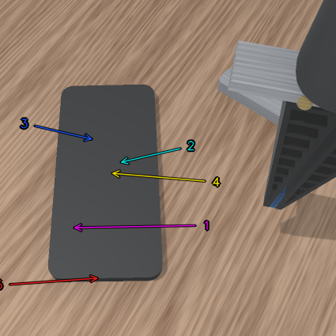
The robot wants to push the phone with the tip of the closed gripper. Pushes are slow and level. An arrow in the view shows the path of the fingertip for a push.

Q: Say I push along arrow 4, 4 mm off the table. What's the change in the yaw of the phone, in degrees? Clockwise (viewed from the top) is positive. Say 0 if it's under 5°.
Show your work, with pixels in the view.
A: The push goes from [204, 181] to [112, 173].
In the view, it goes mostly left.
The center of mass is at [107, 173].
The push's line passes through the center of mass.
Pushing left, through the center of mass, slides it with almost no turn.
Answer: 0
